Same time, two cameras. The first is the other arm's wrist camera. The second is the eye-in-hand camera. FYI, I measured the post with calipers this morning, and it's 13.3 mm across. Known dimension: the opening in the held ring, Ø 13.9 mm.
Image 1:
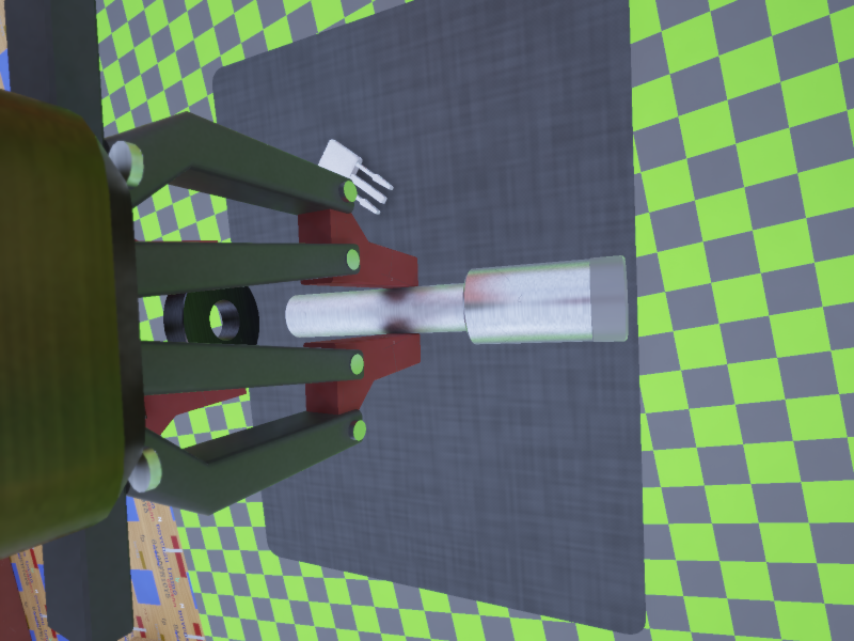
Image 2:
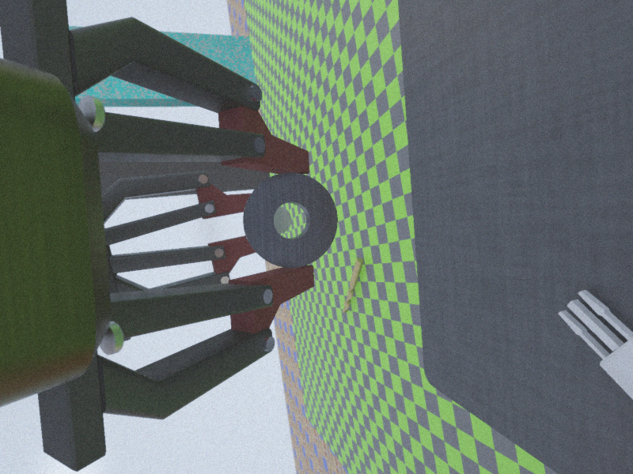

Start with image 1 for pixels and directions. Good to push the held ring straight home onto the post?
Yes. It's lined up and straight, so guide it straight on.
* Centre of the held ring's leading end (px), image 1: (225, 320)
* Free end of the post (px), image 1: (298, 316)
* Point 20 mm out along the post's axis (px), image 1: (247, 319)
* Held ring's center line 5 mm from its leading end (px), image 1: (213, 321)
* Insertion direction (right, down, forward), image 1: [0.94, -0.04, -0.35]
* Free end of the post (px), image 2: (277, 220)
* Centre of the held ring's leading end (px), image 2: (288, 220)
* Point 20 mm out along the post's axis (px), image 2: (285, 220)
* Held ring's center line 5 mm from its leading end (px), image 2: (290, 220)
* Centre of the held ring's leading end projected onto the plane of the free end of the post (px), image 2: (277, 220)
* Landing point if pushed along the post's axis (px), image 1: (298, 316)
